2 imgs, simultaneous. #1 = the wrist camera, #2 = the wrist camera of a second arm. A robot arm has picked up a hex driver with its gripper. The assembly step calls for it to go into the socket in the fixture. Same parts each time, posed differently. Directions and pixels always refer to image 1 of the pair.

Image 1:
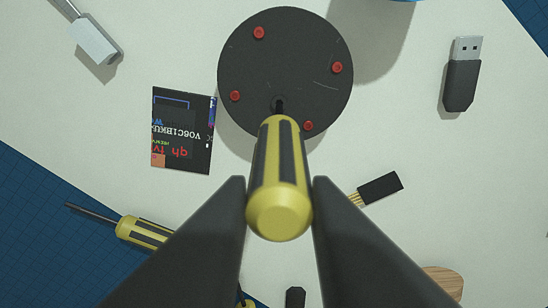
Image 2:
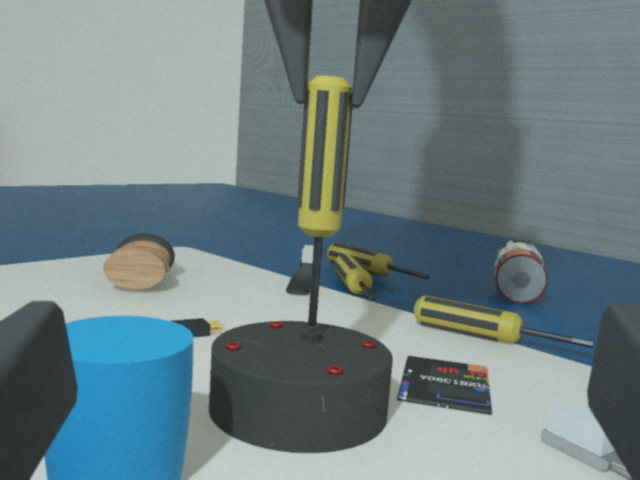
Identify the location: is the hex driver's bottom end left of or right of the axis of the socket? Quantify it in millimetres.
0 mm

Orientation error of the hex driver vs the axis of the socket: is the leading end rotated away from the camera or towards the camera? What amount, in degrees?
0.0°

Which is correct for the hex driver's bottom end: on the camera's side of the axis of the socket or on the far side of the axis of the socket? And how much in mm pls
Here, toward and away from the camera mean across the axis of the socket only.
0 mm
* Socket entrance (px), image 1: [279, 103]
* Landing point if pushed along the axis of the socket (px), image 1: [279, 103]

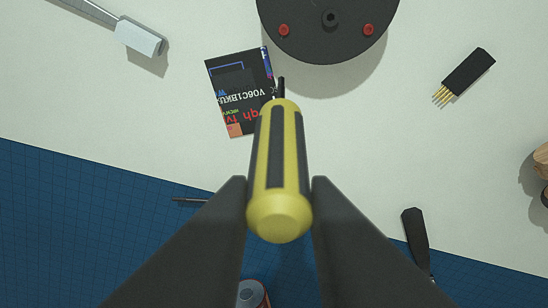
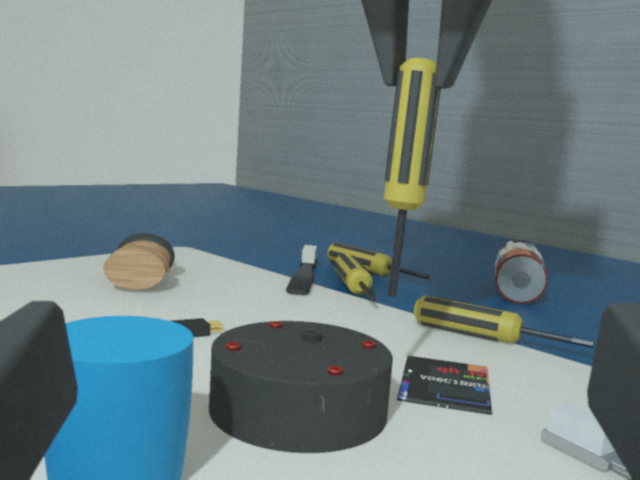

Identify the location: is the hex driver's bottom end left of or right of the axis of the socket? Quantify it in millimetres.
23 mm left

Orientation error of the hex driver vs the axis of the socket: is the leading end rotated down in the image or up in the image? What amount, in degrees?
3.9° up

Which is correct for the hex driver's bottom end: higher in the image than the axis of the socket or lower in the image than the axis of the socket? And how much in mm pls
25 mm lower
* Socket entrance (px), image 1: [330, 17]
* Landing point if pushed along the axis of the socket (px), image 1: [281, 71]

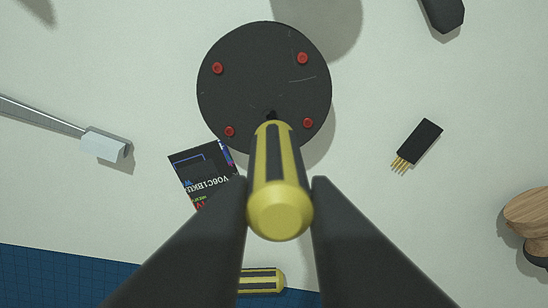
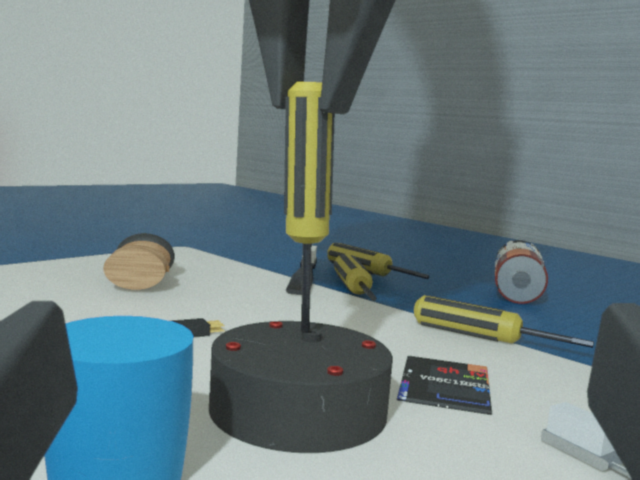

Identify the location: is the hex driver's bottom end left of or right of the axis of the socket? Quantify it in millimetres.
1 mm right

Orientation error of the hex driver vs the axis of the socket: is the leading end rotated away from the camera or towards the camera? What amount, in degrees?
2.4° away

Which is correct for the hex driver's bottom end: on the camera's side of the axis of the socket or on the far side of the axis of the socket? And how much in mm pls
2 mm to the camera's side
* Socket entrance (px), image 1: [269, 117]
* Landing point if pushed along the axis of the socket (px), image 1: [272, 113]

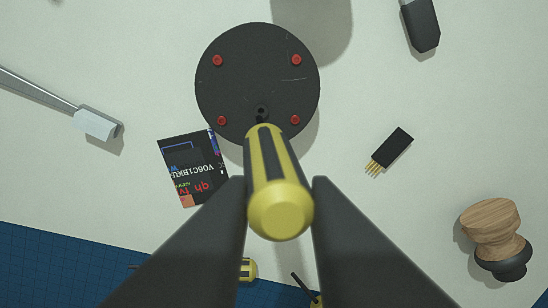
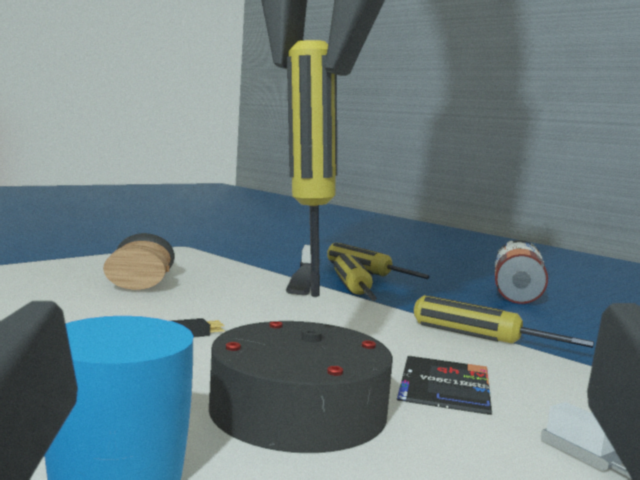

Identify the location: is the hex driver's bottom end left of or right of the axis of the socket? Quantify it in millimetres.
1 mm left

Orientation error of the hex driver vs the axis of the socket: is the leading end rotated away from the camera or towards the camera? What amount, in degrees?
3.0° away

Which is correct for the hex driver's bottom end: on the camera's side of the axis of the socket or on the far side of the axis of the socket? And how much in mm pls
1 mm to the camera's side
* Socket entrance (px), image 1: [260, 111]
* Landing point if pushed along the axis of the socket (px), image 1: [259, 109]

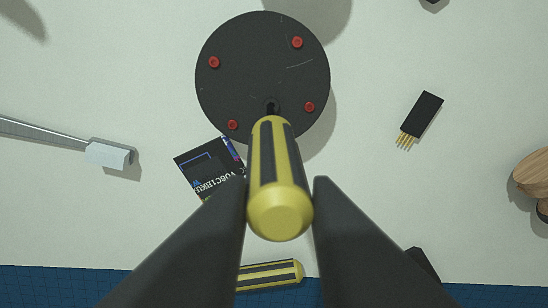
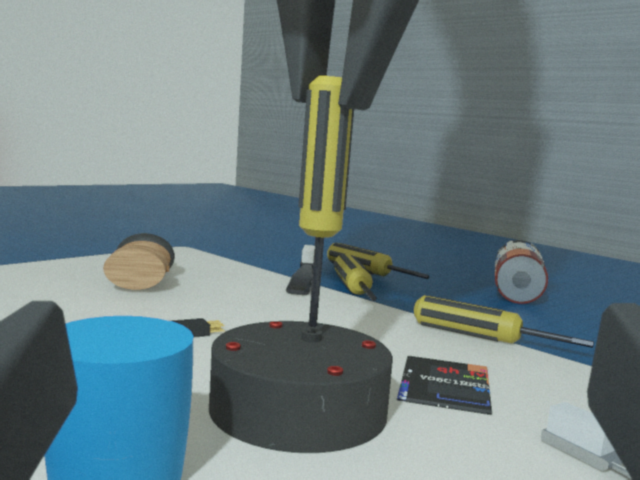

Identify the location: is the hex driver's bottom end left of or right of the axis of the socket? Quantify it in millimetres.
1 mm left

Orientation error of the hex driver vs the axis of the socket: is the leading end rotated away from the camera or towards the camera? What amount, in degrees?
0.4° towards

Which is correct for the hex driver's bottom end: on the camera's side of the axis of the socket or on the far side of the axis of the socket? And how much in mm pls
1 mm to the camera's side
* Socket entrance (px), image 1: [271, 106]
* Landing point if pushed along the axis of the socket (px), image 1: [269, 104]

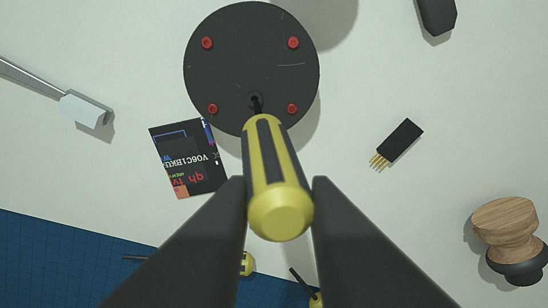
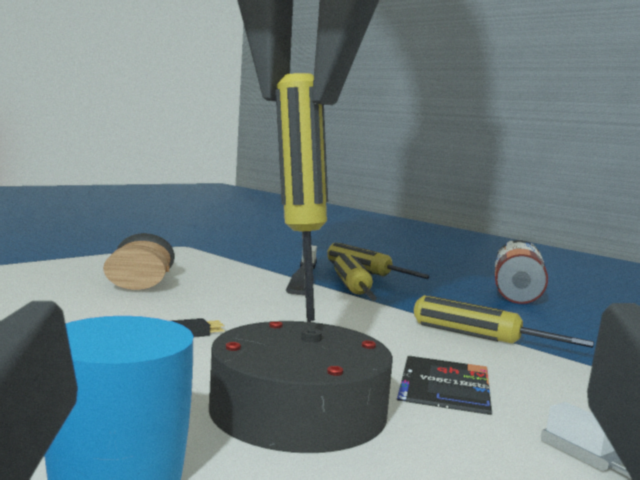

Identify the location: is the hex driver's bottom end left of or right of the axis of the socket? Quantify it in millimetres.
1 mm right

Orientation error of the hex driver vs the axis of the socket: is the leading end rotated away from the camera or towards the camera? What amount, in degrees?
1.9° away

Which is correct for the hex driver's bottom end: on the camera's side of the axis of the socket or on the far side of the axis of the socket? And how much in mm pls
1 mm to the far side
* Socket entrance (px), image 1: [254, 99]
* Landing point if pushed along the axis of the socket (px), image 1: [257, 101]
